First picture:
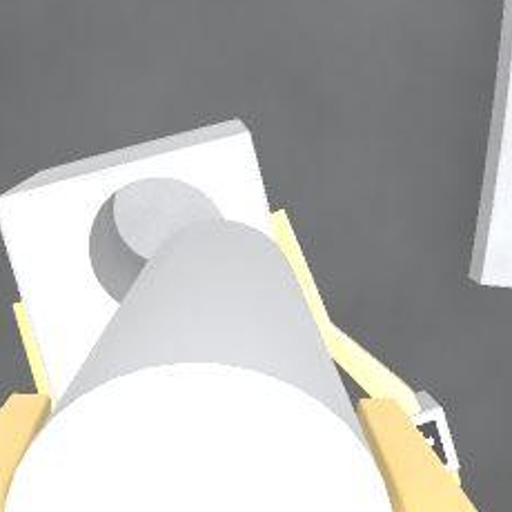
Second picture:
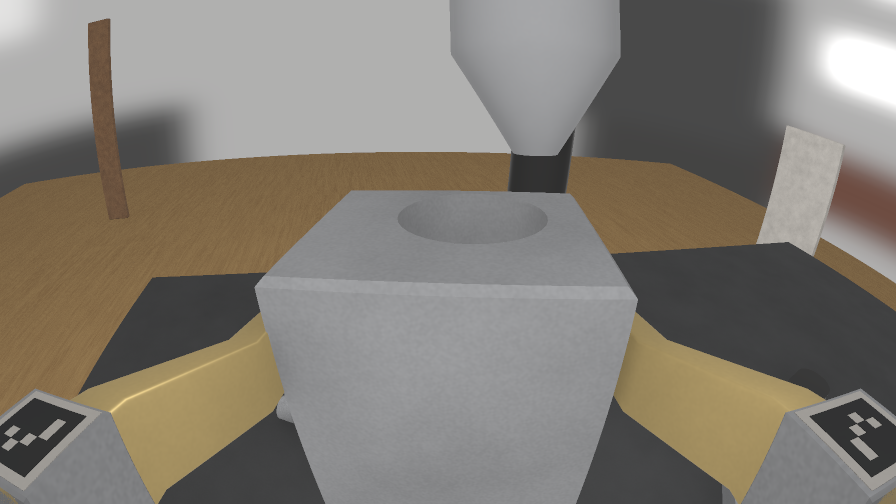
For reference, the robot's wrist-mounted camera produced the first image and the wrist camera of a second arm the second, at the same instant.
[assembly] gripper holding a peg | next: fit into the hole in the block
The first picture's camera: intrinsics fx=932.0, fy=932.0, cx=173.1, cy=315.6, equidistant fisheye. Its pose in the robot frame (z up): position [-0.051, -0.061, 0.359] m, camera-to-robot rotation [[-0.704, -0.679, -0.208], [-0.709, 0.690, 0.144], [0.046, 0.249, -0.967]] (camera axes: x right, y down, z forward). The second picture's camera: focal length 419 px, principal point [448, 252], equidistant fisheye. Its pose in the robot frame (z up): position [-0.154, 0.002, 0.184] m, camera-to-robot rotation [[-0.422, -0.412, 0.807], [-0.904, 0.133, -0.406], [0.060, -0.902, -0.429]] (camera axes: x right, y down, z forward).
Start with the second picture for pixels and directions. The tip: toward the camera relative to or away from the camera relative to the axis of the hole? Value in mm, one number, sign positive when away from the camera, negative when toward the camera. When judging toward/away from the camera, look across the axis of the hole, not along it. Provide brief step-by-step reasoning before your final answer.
Tip at [535, 153], hole at [472, 214]
Gap along the axis ≈ 15.0 mm
Pushed straight in, it lands at [531, 229]
Its miss has a component of 12.5 px toward the camera
Scale that way ≈ 1.67 px/mm
Offset = 12.5 / 1.67 = 7.5 mm
Answer: -7.5

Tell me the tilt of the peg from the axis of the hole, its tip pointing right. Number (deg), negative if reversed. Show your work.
Tip at [535, 153]
20 mm back along its center line: [535, 44]
If it were straight, that would be at [538, 44]
The difference has a component of 2.1 px left
At about 5.61 px/mm, that's 2.1 / 5.61 = 0.4 mm
Its tail end leans asin(0.4 / 20) = 1° that way, so its tip points right
Answer: 1

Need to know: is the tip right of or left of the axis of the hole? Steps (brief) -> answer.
Tip at [535, 153], hole at [472, 214]
Gap along the axis ≈ 15.0 mm
Pushed straight in, it lands at [531, 229]
Its miss has a component of 59.1 px right
Scale that way ≈ 4.91 px/mm
Offset = 59.1 / 4.91 = 12.0 mm
Answer: right

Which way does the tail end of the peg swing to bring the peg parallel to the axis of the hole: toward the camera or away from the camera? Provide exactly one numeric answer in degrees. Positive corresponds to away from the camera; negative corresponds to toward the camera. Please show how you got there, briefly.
Tip at [535, 153]
20 mm back along its center line: [535, 44]
If it were straight, that would be at [538, 44]
The difference has a component of 0.7 px away from the camera
At about 0.59 px/mm, that's 0.7 / 0.59 = 1.2 mm
Its tail end leans asin(1.2 / 20) = 3° that way, so its tip points toward the camera
Answer: -3
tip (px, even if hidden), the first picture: [220, 283]
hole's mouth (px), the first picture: [159, 247]
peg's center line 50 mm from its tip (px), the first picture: [215, 335]
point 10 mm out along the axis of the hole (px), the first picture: [157, 256]
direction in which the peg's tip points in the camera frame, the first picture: [0.06, -0.20, 0.98]
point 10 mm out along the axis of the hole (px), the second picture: [473, 168]
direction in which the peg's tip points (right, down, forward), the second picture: [0.02, 0.94, 0.35]
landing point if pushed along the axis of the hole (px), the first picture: [218, 268]
